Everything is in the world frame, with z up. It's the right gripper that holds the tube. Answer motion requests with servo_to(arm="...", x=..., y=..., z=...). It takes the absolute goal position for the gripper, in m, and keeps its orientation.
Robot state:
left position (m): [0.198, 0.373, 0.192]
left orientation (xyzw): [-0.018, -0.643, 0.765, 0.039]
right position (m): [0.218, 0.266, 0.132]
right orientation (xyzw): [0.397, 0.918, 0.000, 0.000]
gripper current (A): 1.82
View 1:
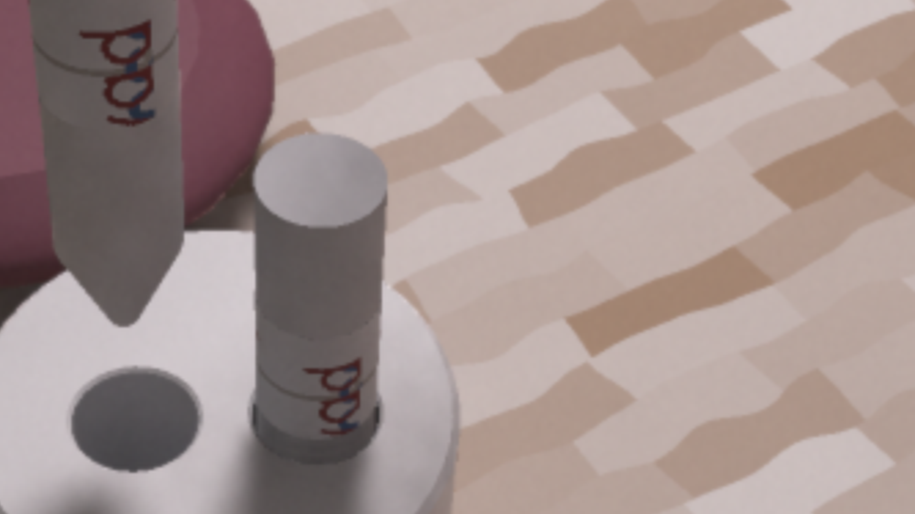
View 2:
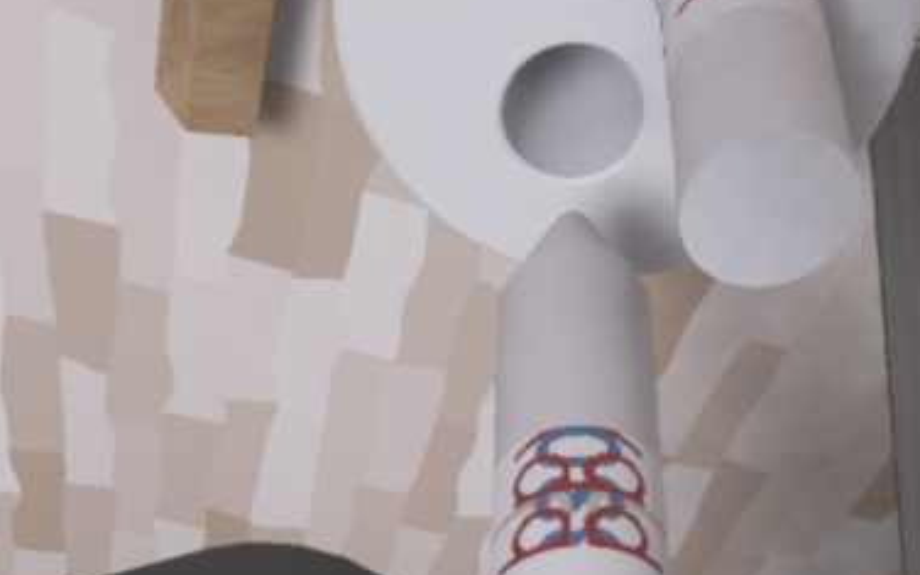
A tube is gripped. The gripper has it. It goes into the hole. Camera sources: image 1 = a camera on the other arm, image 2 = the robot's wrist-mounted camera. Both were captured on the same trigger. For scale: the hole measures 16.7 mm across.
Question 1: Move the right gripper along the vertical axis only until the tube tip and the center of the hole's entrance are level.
servo_to(arm="right", x=0.218, y=0.266, z=0.112)

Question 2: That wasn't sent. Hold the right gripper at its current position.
servo_to(arm="right", x=0.218, y=0.266, z=0.132)
